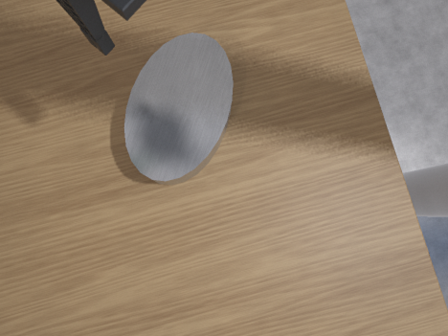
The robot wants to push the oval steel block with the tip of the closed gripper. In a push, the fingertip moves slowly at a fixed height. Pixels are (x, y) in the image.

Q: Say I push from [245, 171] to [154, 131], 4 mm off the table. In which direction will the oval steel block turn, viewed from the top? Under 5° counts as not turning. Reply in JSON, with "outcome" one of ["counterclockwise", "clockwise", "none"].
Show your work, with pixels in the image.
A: In the image, it goes mostly left.
The center of mass is at [181, 112]. Projected to the push's height, it's at [182, 116].
The push's line passes below the center of mass.
Pushing left, below the center of mass, turns it clockwise.
Answer: {"outcome": "clockwise"}
